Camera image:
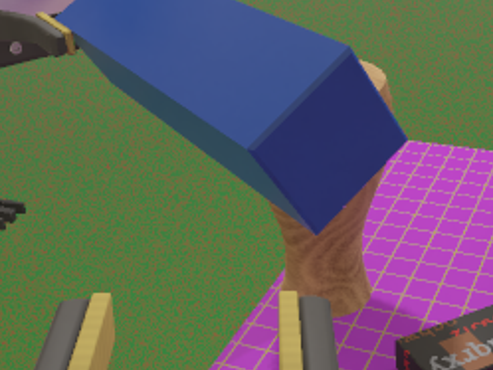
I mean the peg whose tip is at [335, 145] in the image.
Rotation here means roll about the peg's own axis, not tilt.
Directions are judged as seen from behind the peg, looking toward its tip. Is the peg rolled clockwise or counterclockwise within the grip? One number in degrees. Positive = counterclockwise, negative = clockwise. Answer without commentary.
-30

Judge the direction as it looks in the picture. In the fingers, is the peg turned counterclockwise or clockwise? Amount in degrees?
30° counterclockwise

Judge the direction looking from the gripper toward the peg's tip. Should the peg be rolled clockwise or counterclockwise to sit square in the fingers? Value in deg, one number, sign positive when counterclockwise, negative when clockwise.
30
